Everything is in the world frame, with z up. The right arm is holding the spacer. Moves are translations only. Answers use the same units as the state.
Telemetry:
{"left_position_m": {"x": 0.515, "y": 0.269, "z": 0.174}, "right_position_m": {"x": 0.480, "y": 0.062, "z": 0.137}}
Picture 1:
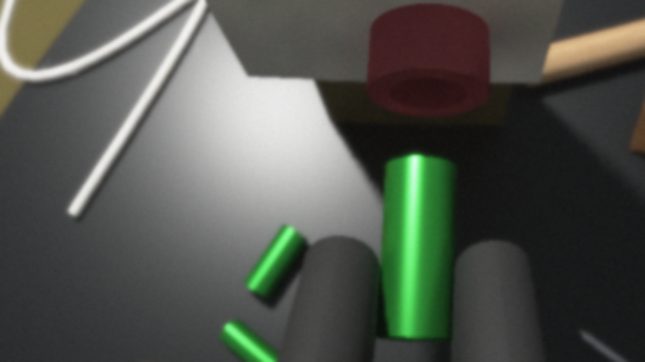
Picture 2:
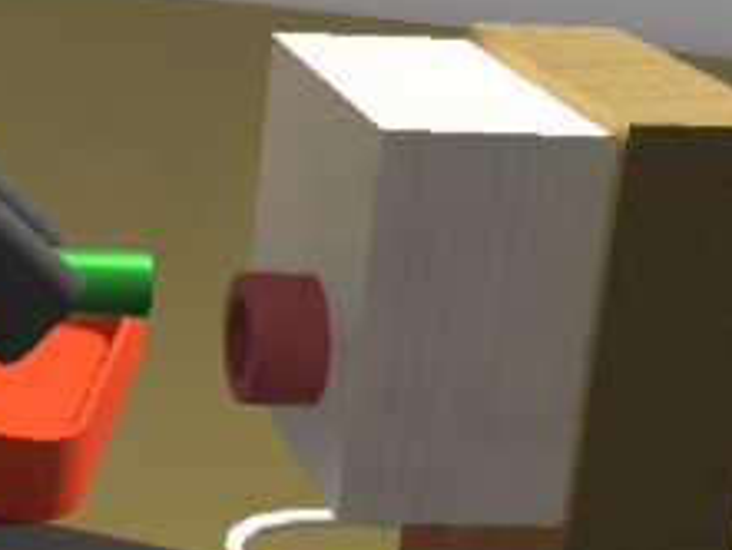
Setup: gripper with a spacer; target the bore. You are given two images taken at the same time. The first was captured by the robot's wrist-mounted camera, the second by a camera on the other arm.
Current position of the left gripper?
{"x": 0.515, "y": 0.269, "z": 0.174}
